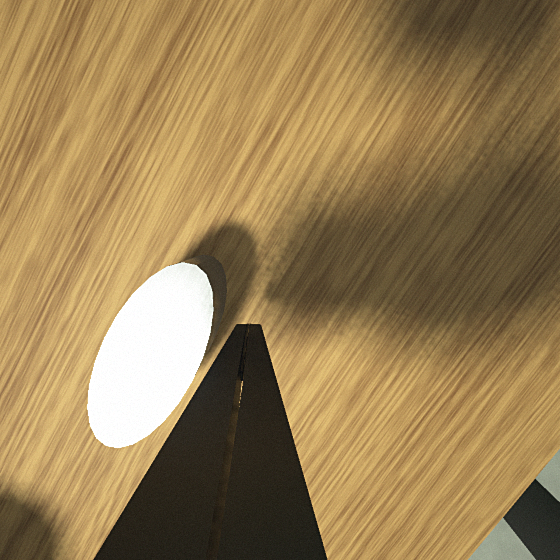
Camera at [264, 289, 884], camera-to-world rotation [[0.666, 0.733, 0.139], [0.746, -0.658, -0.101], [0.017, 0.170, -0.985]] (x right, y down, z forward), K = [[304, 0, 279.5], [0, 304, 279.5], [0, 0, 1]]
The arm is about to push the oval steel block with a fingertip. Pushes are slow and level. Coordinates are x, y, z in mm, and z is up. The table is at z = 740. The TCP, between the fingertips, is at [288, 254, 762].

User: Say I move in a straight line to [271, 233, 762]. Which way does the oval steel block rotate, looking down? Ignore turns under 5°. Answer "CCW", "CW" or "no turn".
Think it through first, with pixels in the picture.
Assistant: The push goes from [249, 327] to [184, 330].
In the picture, it goes mostly left.
The center of mass is at [164, 343]. Projected to the push's height, it's at [159, 348].
The push's line passes above the center of mass.
Pushing left, above the center of mass, turns it counterclockwise.
Answer: CCW

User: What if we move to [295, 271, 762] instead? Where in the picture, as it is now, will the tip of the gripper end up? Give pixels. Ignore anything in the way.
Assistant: [291, 313]
